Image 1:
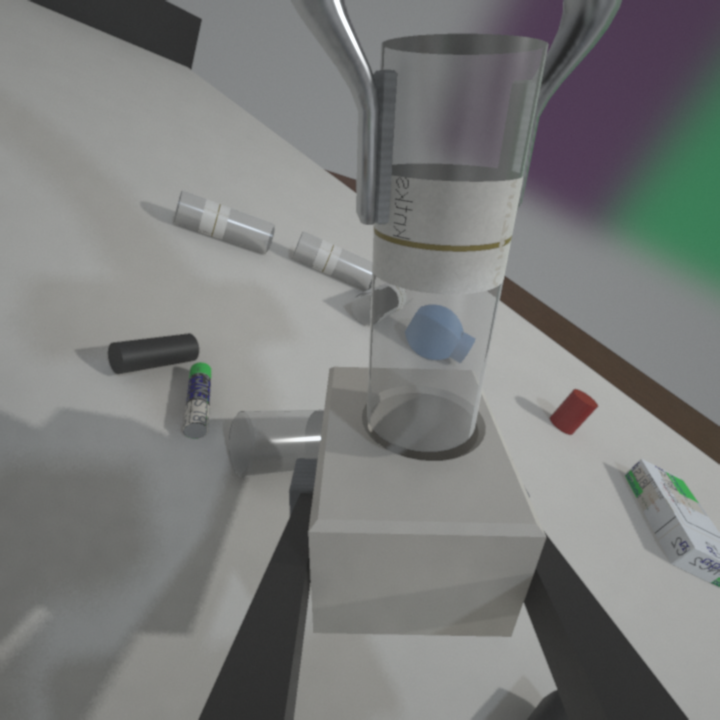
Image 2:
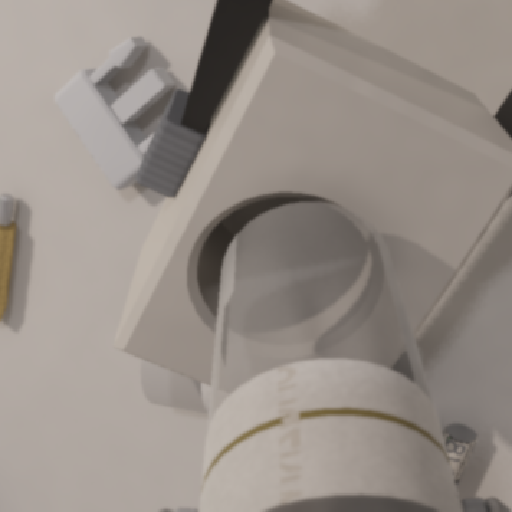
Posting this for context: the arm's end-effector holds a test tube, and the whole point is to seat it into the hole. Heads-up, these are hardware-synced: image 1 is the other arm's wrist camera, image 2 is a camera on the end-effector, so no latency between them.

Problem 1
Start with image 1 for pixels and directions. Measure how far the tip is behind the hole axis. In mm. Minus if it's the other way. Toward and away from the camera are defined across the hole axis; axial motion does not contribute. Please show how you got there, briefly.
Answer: Image 1: tip at [420, 418], hole at [422, 418]
Image 2: tip at [307, 274], hole at [285, 280]
Let g be the gap along the axis, d the offset away from image 1's camera, and s the offset to the right in image 1
s ≈ -0.8 mm
In image 1 it looks -0.1 mm out along the axis: 0.8 g + 0.59 d = -0.1
In image 2 it looks 3.5 mm across the axis (right is positive): -0.64 d - 0.77 s = 3.5
Solving: g = 3.2 mm, d = -4.5 mm
Answer: -4.5
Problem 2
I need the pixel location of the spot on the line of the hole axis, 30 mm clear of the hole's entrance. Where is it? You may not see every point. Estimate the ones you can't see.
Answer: [435, 317]
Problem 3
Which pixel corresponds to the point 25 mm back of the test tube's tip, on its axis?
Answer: [429, 331]
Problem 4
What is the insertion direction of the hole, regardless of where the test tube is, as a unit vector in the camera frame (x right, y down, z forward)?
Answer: [-0.03, 0.87, 0.49]
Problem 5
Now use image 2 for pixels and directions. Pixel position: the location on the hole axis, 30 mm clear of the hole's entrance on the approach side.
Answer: [290, 398]
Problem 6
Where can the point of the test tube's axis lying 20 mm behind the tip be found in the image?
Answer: [314, 349]
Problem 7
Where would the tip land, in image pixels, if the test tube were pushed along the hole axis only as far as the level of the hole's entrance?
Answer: [306, 264]
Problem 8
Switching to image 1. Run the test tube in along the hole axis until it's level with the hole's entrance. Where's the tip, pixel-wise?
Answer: [418, 428]
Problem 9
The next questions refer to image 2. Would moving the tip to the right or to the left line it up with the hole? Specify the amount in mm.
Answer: 3.6 mm left
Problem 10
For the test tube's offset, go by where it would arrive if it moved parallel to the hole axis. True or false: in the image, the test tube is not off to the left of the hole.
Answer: True
